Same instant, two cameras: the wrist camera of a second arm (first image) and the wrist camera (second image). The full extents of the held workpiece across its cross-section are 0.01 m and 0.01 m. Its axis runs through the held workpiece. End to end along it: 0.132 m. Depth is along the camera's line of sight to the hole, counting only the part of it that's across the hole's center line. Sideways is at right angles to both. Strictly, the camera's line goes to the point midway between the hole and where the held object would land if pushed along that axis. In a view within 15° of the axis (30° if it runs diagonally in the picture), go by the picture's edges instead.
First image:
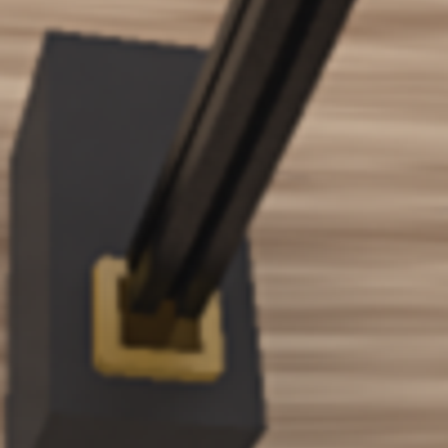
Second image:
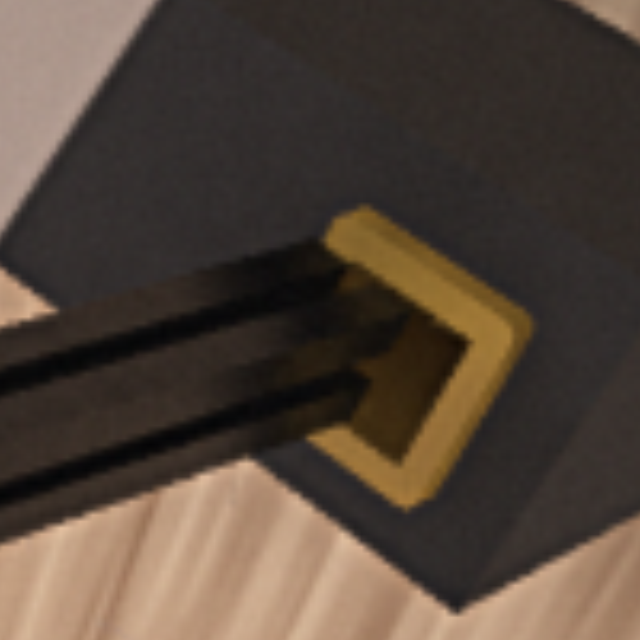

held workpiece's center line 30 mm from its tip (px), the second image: (60, 417)
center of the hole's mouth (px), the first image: (159, 314)

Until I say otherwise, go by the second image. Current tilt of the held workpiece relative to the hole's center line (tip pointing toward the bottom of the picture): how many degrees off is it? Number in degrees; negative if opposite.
3
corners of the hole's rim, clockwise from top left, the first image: (116, 274), (198, 282), (203, 354), (118, 347)

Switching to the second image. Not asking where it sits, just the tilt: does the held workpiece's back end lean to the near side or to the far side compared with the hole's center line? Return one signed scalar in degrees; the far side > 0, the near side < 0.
1
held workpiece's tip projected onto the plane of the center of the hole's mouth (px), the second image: (337, 328)
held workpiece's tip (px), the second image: (332, 330)
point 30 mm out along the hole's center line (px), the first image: (223, 176)

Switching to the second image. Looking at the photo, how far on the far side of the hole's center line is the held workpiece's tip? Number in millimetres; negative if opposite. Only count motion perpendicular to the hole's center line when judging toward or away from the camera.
2.0

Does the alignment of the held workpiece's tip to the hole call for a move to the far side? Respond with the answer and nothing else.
no
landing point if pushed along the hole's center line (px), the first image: (162, 289)
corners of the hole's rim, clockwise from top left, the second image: (351, 257), (473, 341), (399, 468), (285, 385)
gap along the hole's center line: 0.5 mm

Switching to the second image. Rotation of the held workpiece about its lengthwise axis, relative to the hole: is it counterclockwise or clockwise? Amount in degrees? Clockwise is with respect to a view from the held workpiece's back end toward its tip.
0 degrees
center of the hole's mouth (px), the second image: (375, 364)
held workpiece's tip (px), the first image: (163, 287)
